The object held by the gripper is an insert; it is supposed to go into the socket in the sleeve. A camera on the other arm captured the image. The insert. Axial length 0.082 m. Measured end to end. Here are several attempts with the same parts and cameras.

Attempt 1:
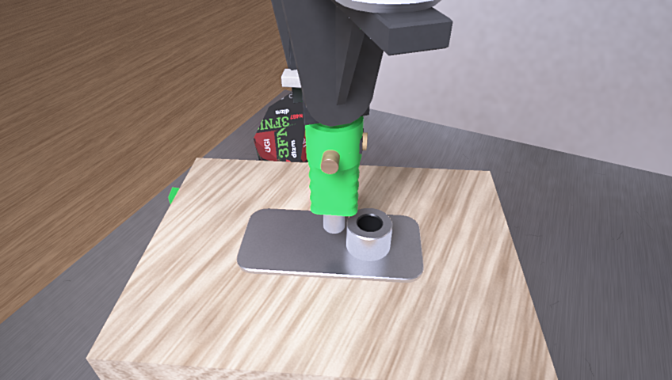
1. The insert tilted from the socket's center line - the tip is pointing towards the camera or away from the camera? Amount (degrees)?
0°

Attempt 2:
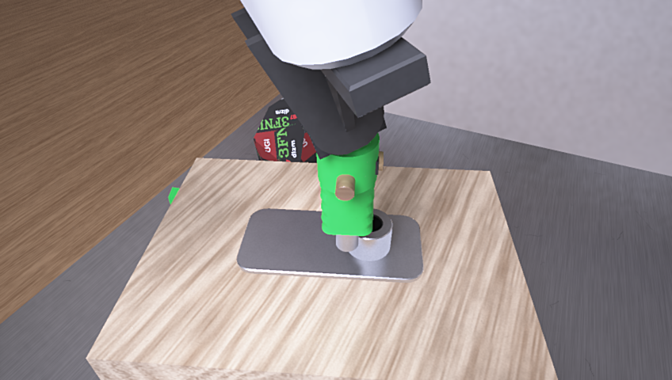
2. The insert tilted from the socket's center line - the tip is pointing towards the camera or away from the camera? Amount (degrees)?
4° away

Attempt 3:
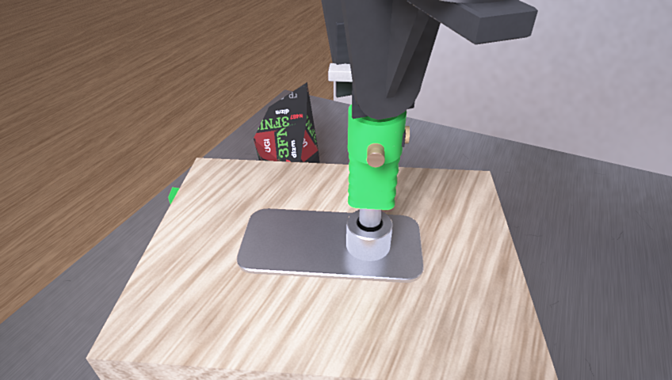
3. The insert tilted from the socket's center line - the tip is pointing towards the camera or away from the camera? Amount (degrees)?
0°

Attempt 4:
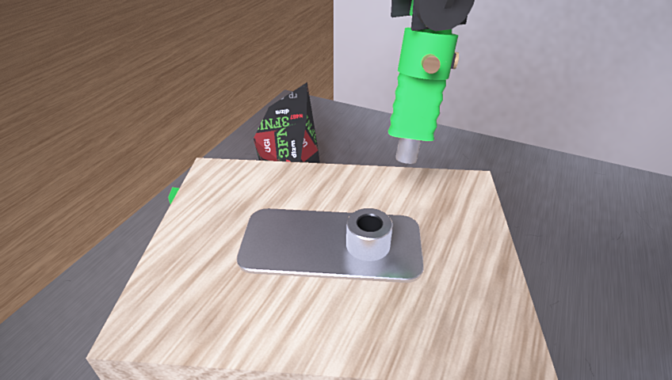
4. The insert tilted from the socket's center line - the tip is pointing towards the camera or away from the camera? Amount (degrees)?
15° towards

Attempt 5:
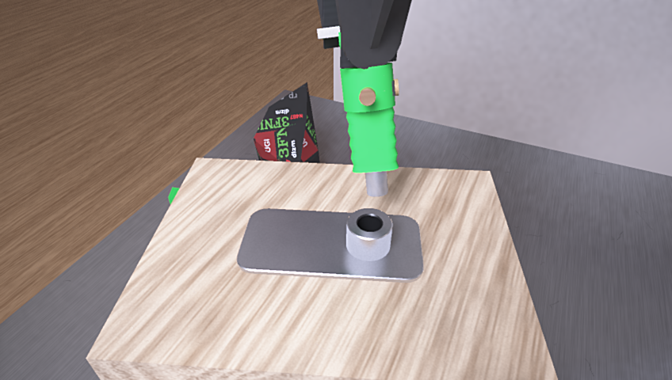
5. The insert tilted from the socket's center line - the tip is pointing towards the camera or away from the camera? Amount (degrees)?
20° towards

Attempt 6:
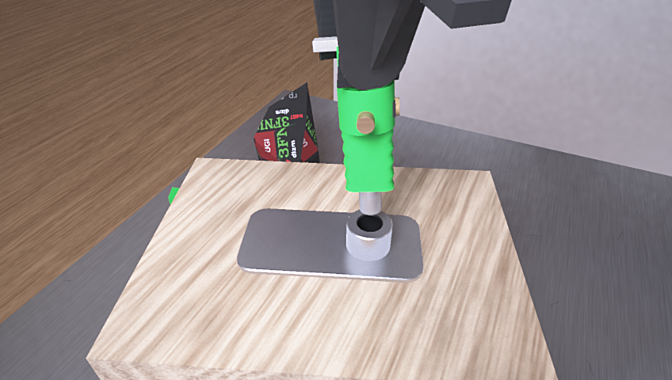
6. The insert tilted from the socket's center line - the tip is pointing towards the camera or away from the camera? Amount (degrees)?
9° towards

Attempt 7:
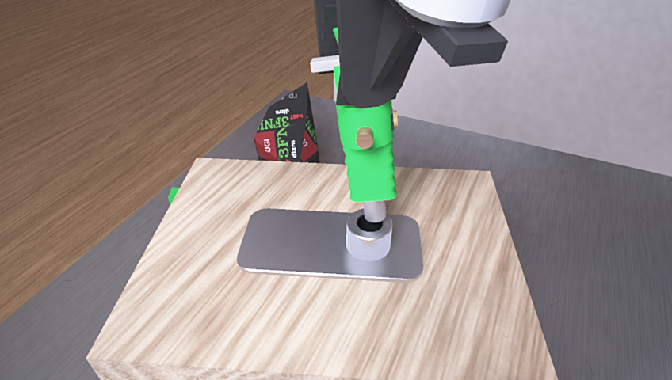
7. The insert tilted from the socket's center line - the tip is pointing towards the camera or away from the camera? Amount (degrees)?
8° towards

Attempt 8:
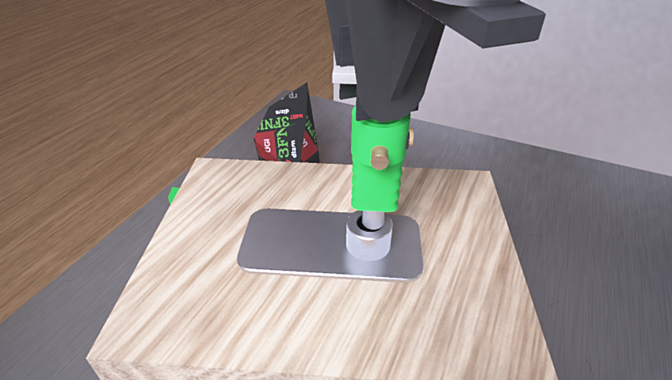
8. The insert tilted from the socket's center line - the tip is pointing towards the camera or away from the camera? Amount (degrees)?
0°
